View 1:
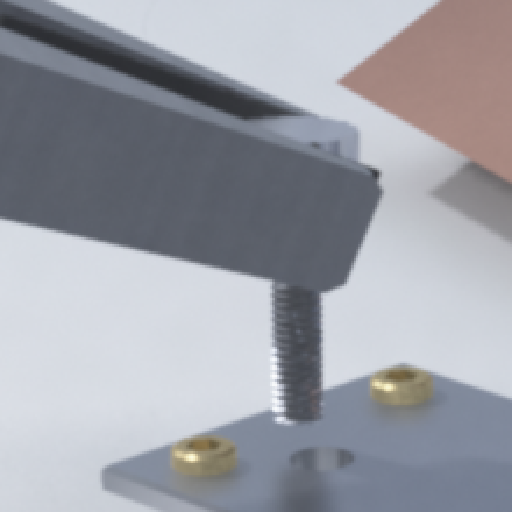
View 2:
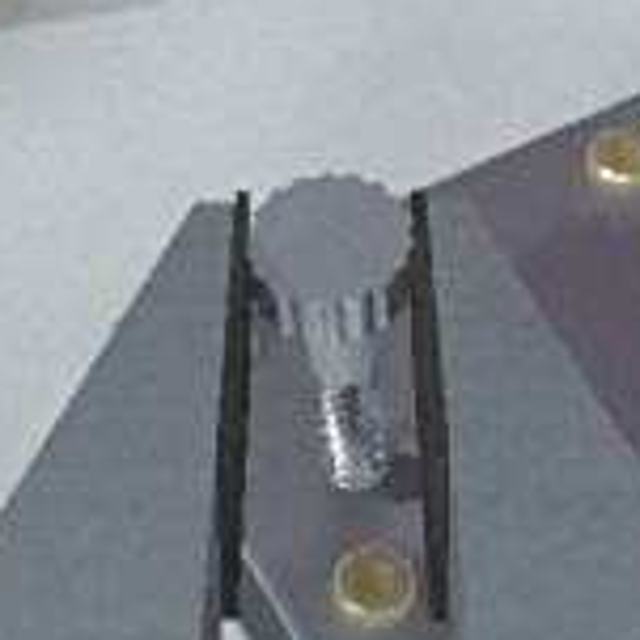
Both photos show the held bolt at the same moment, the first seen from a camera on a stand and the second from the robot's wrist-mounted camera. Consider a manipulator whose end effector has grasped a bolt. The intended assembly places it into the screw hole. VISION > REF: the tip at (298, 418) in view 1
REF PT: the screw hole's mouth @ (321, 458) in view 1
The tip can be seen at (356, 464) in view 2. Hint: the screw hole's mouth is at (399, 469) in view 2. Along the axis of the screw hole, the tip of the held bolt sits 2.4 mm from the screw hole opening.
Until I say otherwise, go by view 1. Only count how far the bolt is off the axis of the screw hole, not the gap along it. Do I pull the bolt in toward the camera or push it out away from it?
Pull it in toward the camera, 2.4 mm.
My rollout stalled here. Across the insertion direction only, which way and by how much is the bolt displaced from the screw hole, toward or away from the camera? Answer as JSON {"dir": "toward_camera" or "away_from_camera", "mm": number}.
{"dir": "away_from_camera", "mm": 2.4}
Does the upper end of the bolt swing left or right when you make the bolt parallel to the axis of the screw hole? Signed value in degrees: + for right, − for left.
-1
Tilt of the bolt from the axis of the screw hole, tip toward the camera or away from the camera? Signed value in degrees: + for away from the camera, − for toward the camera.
-5
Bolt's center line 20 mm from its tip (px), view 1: (295, 160)
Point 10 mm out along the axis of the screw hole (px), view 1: (317, 334)
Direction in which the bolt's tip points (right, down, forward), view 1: [-0.03, 0.94, 0.34]
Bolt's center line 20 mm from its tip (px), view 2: (331, 263)
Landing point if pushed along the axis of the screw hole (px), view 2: (356, 483)
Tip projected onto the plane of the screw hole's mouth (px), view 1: (299, 448)
